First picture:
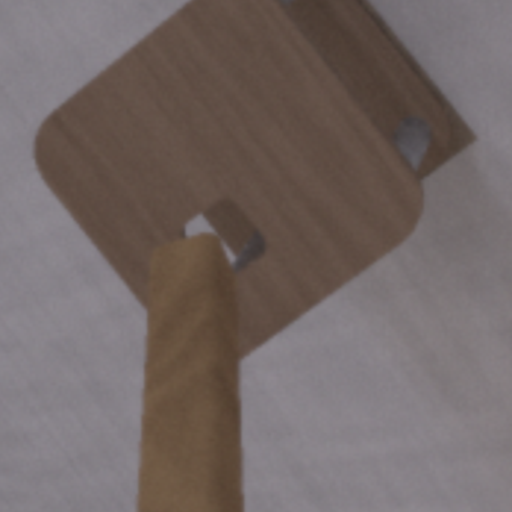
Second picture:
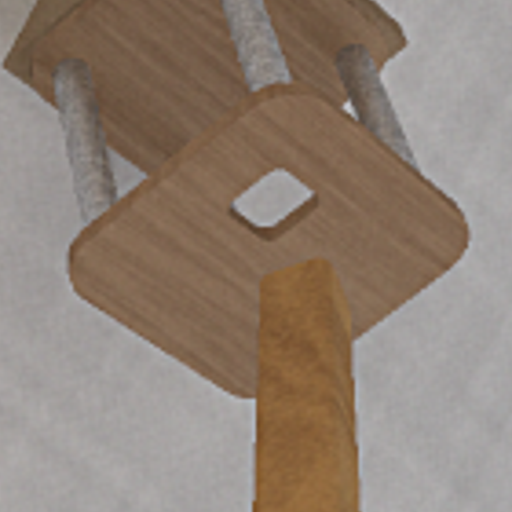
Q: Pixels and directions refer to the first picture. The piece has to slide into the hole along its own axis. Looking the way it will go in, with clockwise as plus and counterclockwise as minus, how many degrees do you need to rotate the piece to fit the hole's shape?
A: -20.8°
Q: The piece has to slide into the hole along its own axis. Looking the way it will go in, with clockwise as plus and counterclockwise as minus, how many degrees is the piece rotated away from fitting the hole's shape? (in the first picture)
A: +20.8°
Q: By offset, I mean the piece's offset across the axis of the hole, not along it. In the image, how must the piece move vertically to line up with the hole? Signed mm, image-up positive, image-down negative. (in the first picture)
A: -0.8 mm
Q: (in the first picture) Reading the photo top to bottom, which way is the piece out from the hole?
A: Toward the top
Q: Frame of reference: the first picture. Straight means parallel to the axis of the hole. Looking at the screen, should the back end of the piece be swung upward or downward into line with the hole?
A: upward
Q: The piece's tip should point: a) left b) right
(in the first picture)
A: b
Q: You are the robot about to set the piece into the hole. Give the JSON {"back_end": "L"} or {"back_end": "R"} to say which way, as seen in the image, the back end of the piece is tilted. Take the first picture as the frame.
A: {"back_end": "R"}
